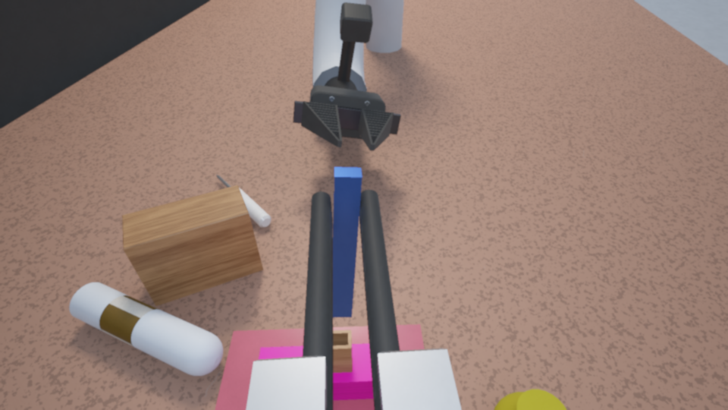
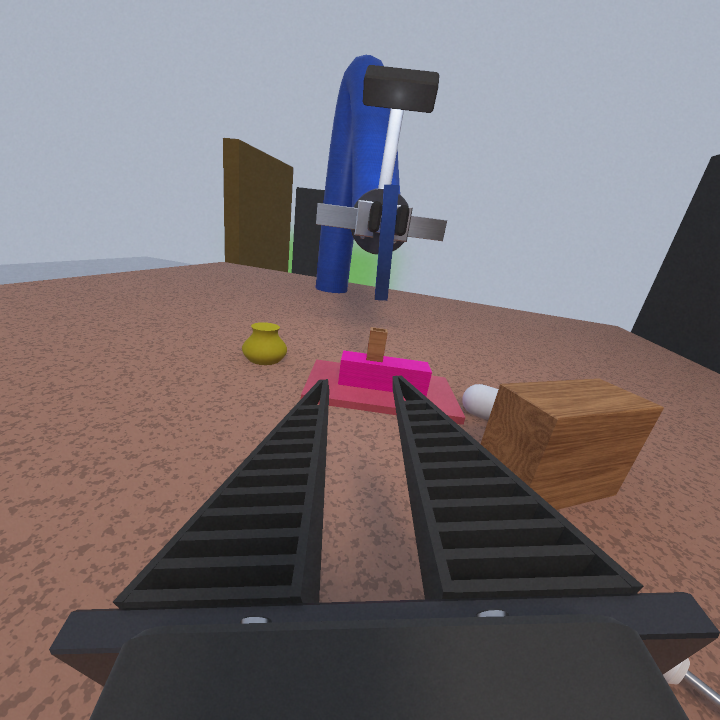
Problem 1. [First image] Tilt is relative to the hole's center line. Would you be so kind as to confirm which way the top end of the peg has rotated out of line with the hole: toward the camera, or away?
Away

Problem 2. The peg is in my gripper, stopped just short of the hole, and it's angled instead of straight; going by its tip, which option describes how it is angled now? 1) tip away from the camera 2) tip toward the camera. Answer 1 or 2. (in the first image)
2

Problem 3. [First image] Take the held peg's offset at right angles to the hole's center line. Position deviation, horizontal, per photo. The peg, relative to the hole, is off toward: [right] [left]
Right

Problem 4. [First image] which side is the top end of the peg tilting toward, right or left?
right

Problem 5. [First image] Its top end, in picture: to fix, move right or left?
left
